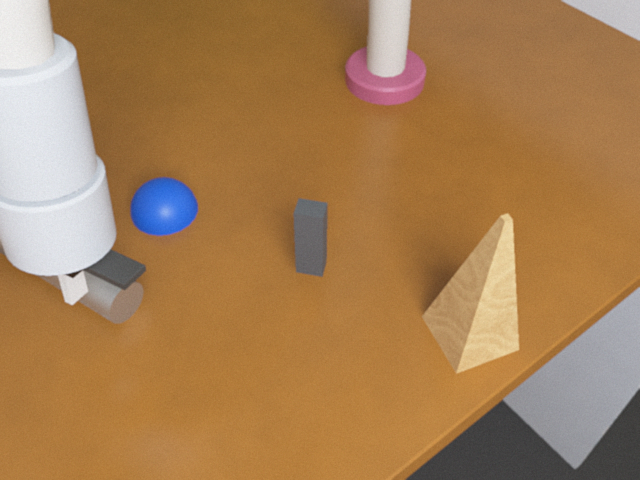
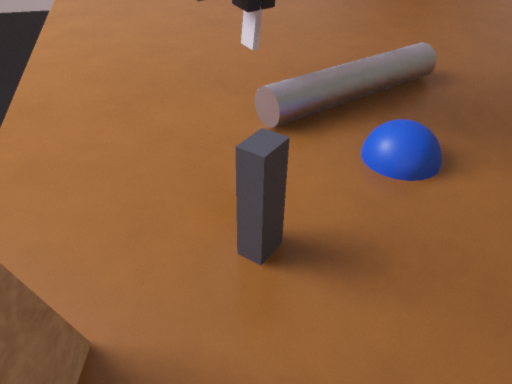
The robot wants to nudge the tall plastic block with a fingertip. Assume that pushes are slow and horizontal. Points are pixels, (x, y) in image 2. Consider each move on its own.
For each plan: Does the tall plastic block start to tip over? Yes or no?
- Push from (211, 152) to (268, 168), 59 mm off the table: Yes
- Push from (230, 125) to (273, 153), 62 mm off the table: Yes
